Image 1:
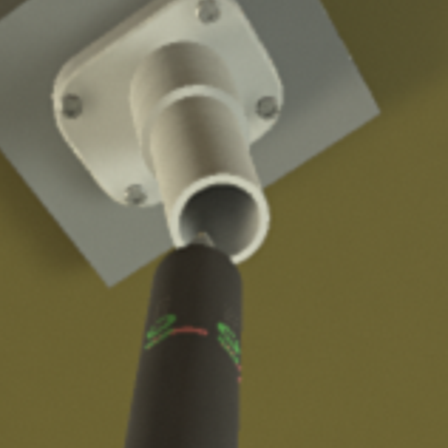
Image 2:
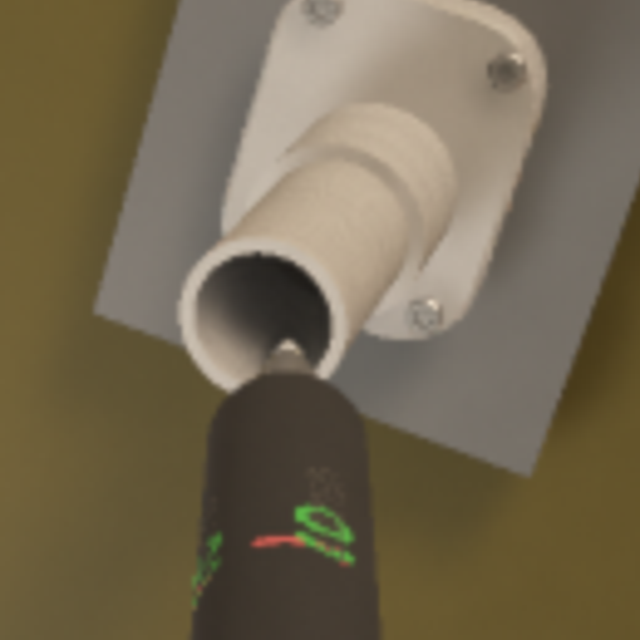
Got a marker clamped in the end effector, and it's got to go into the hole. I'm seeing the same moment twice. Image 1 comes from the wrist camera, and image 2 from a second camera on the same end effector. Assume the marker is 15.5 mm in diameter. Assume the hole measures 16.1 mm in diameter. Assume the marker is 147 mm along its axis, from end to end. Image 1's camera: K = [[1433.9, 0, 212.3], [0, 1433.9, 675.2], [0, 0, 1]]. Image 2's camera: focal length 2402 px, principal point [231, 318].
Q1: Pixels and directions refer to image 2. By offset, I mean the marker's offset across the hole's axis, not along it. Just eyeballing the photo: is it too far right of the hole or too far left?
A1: It's too far right.
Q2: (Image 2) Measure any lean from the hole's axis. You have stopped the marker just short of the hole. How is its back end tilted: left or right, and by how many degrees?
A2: Right, 14°
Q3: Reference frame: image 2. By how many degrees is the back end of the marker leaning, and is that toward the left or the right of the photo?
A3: 14°, toward the right.
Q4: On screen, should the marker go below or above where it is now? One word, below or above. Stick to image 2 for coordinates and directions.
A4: below
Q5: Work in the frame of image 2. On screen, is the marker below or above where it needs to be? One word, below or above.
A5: above
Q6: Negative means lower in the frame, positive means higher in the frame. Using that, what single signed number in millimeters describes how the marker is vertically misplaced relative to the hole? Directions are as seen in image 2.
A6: +1 mm
